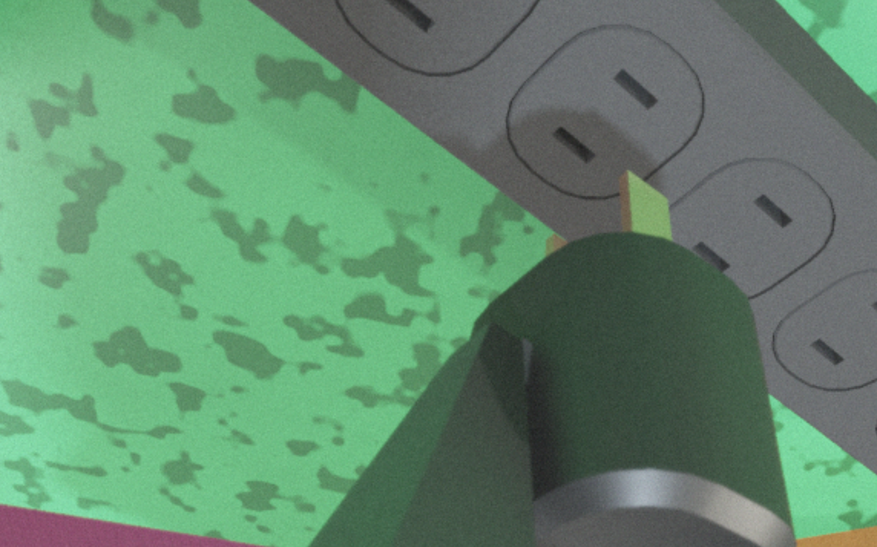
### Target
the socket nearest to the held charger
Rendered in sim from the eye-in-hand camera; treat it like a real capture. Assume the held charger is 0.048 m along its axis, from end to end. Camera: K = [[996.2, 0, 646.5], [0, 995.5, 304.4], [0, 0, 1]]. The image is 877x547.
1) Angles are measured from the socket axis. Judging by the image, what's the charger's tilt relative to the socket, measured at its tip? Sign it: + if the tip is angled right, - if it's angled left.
-5°

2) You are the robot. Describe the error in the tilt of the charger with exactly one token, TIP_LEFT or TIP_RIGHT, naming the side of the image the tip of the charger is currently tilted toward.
TIP_LEFT

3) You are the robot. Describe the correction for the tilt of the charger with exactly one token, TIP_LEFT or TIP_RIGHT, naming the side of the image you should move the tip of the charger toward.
TIP_RIGHT

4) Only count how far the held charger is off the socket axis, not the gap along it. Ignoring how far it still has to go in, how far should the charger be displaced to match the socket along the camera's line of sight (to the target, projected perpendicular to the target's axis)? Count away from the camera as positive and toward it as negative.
+3.2 mm

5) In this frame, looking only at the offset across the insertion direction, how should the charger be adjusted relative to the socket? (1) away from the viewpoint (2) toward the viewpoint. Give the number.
1

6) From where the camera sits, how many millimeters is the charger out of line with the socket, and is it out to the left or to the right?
1.4 mm, to the right

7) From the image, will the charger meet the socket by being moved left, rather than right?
Yes

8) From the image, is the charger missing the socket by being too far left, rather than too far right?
No

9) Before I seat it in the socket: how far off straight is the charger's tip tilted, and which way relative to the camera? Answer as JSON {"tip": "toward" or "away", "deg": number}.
{"tip": "toward", "deg": 4}
